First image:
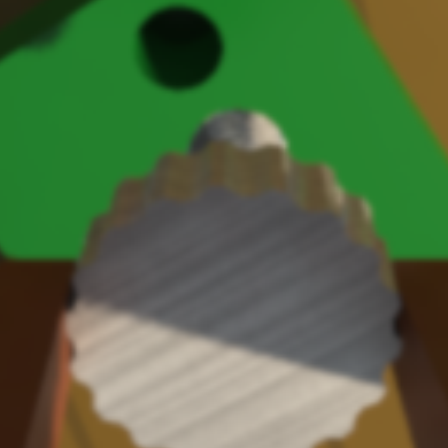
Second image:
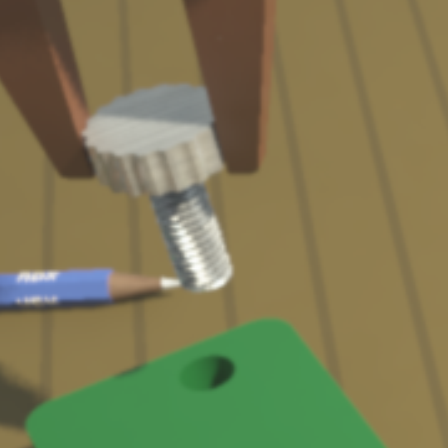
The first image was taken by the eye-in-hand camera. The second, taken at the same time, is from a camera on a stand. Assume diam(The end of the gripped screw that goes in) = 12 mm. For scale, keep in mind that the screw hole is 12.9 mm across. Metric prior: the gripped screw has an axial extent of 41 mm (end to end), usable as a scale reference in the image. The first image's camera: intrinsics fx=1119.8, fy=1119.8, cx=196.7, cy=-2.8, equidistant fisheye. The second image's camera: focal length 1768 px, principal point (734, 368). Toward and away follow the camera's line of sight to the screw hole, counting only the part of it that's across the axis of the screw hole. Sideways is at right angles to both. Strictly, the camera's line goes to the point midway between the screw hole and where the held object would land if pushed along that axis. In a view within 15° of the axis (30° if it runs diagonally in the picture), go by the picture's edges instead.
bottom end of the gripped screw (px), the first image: (237, 153)
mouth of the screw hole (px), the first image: (178, 48)
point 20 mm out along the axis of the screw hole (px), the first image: (176, 99)
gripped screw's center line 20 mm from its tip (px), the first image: (235, 229)
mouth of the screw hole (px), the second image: (207, 372)
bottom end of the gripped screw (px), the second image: (206, 277)
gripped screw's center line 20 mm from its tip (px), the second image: (181, 202)
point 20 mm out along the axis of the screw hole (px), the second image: (186, 306)
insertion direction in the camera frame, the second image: [0.04, 0.76, 0.65]
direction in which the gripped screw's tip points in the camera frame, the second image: [0.08, 0.77, 0.63]
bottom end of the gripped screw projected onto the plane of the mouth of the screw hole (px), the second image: (236, 379)
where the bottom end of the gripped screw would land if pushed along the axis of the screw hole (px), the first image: (230, 67)
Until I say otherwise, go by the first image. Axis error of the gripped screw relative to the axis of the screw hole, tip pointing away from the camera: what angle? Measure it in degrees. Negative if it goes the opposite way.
1
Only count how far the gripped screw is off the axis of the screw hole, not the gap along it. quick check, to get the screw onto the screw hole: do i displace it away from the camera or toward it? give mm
toward the camera, 3.0 mm
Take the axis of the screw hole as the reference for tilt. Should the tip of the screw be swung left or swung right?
It should be swung left.
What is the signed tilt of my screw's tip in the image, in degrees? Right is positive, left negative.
2°
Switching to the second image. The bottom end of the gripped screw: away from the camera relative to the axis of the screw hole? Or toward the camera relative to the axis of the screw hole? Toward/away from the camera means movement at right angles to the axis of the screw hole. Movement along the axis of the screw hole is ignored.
toward
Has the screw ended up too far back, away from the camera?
No
